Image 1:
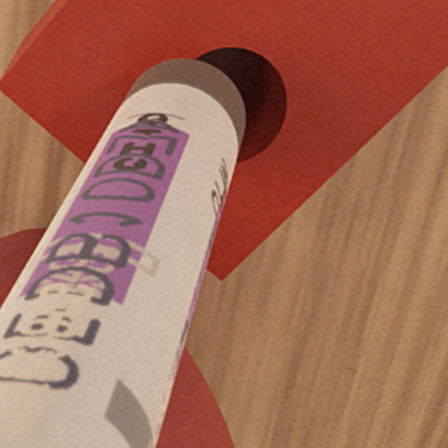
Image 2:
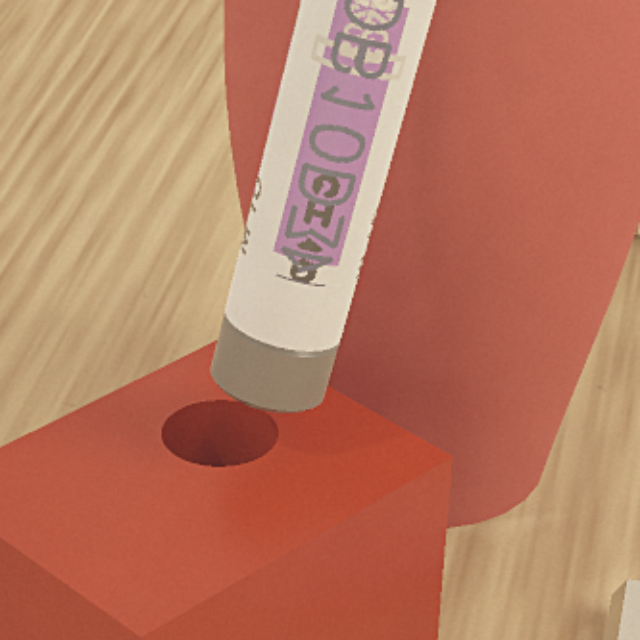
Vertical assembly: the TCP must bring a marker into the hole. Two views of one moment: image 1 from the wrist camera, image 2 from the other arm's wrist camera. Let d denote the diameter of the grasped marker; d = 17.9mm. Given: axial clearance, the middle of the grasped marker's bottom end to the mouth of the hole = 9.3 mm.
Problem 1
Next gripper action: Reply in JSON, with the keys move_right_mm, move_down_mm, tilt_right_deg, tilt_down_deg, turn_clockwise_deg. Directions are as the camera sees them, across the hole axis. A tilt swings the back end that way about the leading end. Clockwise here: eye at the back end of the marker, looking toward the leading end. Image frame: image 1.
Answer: {"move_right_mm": 7.2, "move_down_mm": 0.9, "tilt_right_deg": 12, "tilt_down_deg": -8, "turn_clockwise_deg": 0}
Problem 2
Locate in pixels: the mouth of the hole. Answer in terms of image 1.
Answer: (227, 107)
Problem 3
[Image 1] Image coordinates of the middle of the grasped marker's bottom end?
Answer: (185, 116)
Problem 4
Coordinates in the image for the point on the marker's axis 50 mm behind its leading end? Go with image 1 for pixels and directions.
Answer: (107, 298)
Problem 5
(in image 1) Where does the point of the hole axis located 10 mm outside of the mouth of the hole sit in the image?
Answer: (234, 123)
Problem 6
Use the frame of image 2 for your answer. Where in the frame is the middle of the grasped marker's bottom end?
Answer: (266, 387)
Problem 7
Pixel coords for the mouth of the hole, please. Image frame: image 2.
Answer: (219, 432)
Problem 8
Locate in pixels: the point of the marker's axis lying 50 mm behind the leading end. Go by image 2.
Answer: (349, 70)
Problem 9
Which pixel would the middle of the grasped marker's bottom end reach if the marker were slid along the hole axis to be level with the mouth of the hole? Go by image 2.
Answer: (265, 438)
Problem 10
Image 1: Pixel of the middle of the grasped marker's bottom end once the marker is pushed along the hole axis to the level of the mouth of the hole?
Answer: (181, 101)
